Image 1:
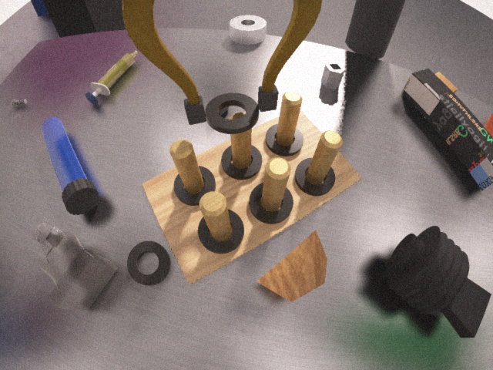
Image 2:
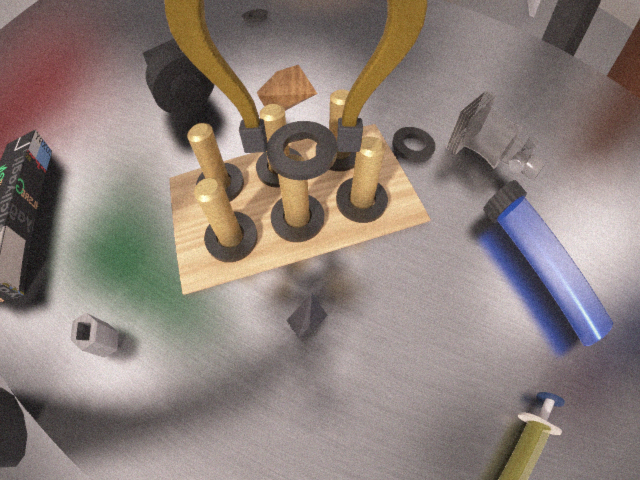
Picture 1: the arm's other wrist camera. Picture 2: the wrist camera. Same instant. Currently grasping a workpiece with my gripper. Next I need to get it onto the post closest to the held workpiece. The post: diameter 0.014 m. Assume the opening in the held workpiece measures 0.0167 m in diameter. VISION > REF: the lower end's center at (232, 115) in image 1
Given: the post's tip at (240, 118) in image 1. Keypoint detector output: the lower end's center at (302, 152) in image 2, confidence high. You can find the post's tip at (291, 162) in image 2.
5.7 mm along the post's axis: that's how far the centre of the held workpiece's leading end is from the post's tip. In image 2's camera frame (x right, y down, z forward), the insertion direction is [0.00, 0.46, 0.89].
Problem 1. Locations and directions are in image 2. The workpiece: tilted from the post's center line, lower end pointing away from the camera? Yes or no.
Yes
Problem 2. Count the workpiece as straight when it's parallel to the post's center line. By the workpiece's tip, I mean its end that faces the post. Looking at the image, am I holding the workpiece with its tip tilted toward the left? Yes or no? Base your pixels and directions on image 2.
No
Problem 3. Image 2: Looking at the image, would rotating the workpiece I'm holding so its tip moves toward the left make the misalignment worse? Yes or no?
No
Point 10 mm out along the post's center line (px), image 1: (240, 106)
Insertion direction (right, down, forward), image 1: [0.00, 0.46, 0.89]
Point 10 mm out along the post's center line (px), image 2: (290, 148)
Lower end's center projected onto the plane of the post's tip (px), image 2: (302, 160)
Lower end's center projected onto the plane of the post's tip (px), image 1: (232, 121)
